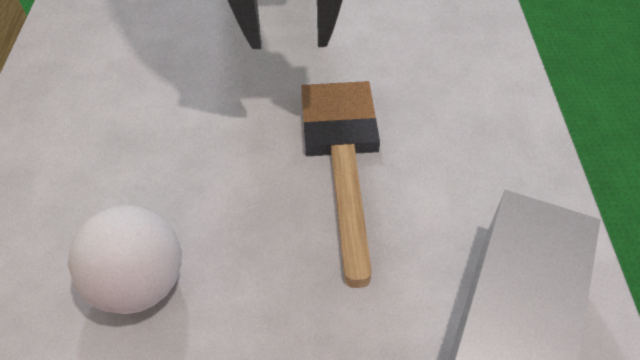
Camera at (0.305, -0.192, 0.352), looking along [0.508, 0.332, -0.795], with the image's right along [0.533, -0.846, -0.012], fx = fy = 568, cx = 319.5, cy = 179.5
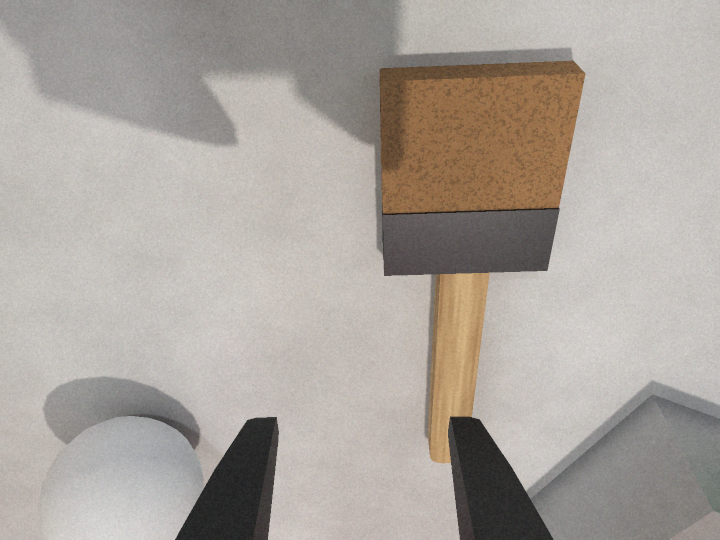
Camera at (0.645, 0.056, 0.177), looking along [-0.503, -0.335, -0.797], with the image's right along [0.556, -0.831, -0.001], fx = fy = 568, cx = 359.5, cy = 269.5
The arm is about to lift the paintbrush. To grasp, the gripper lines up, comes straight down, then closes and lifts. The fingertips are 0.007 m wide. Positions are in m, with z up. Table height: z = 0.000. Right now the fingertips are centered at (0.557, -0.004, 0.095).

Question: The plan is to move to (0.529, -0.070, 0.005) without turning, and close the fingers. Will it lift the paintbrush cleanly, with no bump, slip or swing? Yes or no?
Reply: Yes

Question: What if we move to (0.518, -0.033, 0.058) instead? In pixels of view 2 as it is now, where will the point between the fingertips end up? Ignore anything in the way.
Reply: (368, 423)

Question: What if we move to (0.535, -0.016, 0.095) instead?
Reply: (352, 485)

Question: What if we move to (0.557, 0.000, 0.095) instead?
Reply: (348, 418)

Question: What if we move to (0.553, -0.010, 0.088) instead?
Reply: (373, 417)

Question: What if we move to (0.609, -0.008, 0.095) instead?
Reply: (538, 282)

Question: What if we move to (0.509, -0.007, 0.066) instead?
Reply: (282, 432)

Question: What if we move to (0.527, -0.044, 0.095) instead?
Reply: (422, 531)

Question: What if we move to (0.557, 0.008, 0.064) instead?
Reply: (324, 310)
